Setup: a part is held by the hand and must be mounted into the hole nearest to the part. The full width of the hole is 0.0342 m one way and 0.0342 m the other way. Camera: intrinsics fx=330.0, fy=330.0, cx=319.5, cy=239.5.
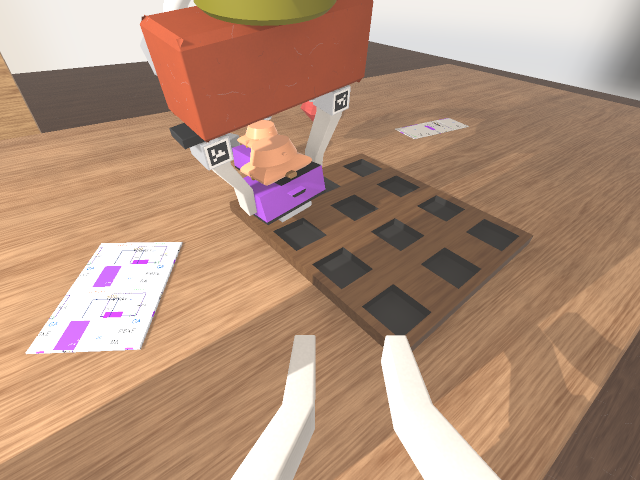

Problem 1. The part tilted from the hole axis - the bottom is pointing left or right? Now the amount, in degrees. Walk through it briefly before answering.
Bottom at [286, 207]
50 mm back along its center line: [272, 151]
If it were straight, that would be at [284, 151]
The difference has a component of 12.1 px left
At about 1.36 px/mm, that's 12.1 / 1.36 = 8.9 mm
Its top leans asin(8.9 / 50) = 10° that way, so its bottom points right
Final answer: Right, 10 degrees
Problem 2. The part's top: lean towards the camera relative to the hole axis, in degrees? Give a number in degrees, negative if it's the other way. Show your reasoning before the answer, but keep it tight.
If it were straight, the part would be seen about 56° from end-on
It's seen about 58° from end-on
Its top leans 58 - 56 = 2° away from the camera, so its bottom points towards the camera
Final answer: -2
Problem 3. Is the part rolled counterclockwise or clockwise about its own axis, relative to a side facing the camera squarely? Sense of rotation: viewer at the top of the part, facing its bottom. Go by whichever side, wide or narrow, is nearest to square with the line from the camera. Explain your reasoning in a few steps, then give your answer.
Across its bottom, its midline runs from [272, 215] to [300, 200]
Square to the camera, that would run from [269, 211] to [303, 203]
So it's rolled about 28° counterclockwise
Final answer: Counterclockwise
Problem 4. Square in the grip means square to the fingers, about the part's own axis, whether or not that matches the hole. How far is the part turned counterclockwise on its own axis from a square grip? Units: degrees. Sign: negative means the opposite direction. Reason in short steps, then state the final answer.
Across its bottom, its midline runs from [272, 215] to [300, 200]
Square in the fingers, that would run from [272, 215] to [300, 200]
So it's rolled about 0°
Final answer: 0
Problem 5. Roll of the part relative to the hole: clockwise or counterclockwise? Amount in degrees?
0 degrees
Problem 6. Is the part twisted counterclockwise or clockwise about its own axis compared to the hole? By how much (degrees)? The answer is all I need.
0 degrees
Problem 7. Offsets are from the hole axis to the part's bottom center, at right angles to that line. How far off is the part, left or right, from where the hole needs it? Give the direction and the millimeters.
10.9 mm left
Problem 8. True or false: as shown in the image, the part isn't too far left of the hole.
False
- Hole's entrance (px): [299, 233]
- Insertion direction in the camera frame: [-0.03, 0.77, 0.63]
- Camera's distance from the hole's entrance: 29.3 cm
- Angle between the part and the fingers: 15 degrees
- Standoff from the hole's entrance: 26.1 mm
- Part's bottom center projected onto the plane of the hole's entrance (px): [287, 232]
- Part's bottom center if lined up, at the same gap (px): [299, 208]
